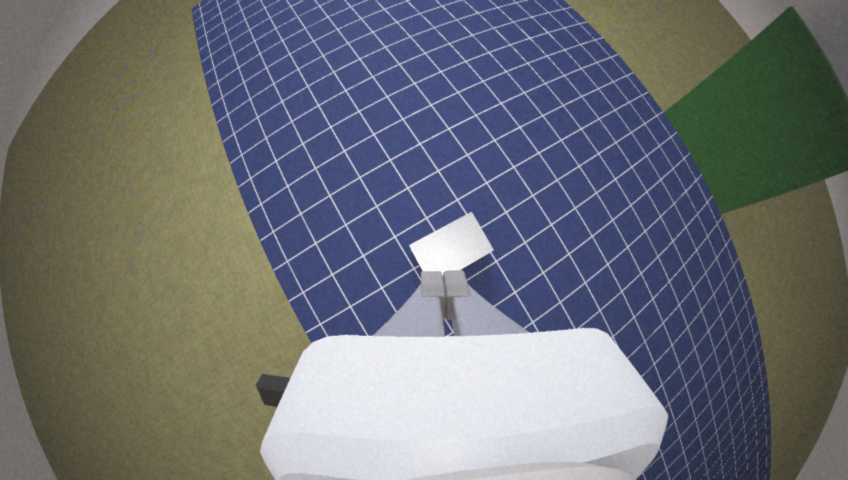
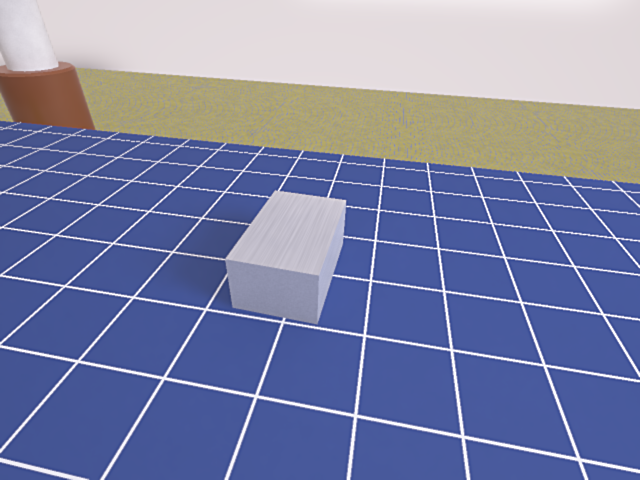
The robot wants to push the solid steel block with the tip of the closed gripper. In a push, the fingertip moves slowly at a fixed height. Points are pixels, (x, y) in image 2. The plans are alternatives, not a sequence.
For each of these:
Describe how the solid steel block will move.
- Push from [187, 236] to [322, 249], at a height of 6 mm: It slides, and turns clockwise by about 50° (seen from above).
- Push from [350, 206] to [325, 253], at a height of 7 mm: It slides, and turns clockwise by about 10° (seen from above).
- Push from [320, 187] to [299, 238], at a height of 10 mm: It slides along with almost no turn.
